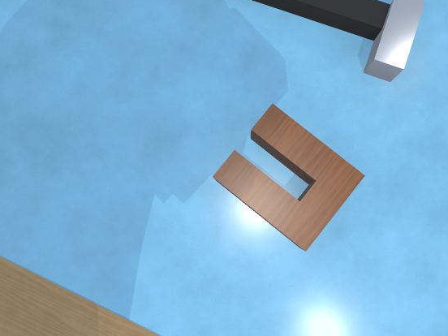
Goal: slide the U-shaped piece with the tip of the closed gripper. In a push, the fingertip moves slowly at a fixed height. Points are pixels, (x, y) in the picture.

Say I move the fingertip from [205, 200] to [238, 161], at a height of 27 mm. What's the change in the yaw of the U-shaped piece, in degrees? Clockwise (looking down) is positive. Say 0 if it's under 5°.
20
